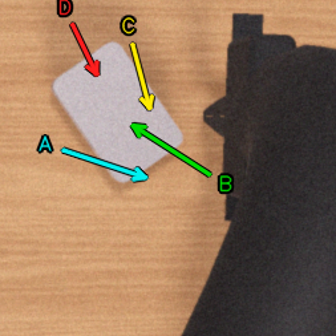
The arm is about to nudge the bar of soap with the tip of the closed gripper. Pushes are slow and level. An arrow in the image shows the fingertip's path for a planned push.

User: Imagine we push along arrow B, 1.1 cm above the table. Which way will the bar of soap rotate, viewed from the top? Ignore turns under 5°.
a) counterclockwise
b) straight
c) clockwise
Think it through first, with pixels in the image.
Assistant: The push goes from (209, 174) to (133, 125).
In the image, it goes mostly left.
The center of mass is at (115, 111).
The push's line passes through the center of mass.
Pushing left, through the center of mass, slides it with almost no turn.
Answer: b
